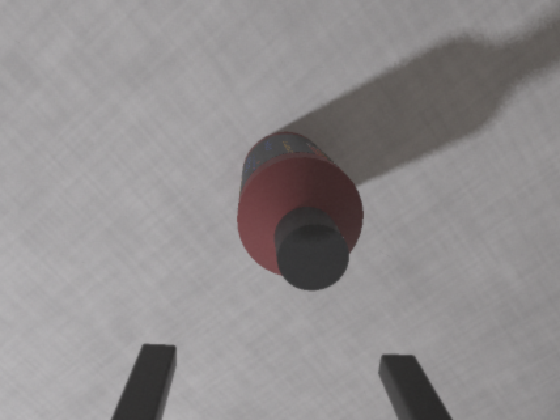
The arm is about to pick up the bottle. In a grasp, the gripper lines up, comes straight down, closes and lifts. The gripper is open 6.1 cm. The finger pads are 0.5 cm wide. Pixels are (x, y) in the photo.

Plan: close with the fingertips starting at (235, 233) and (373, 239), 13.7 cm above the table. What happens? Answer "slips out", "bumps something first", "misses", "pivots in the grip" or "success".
success
